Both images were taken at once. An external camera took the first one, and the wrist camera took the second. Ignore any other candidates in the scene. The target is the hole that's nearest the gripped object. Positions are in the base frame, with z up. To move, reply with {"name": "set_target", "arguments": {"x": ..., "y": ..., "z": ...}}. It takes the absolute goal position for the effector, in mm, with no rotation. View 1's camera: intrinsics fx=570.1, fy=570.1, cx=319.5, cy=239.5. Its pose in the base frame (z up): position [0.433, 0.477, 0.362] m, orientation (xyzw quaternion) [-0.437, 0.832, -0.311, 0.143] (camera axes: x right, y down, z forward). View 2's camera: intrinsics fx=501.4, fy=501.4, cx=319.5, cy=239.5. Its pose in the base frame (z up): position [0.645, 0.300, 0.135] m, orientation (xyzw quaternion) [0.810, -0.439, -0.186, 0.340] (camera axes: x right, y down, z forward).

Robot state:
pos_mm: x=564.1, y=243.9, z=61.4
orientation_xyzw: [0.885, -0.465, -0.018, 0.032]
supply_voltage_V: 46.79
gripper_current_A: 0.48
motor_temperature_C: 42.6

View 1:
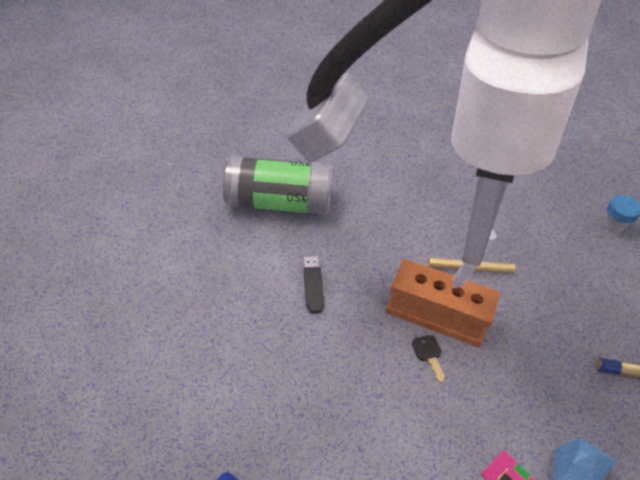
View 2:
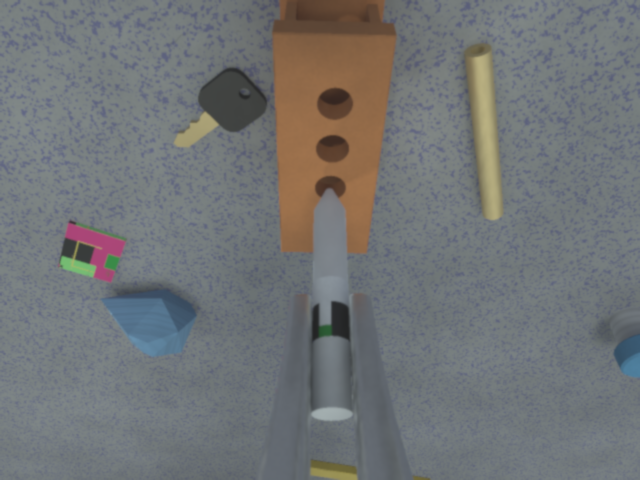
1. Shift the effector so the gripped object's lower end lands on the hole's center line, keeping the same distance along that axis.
{"name": "set_target", "arguments": {"x": 561.6, "y": 241.8, "z": 61.4}}
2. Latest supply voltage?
46.79 V
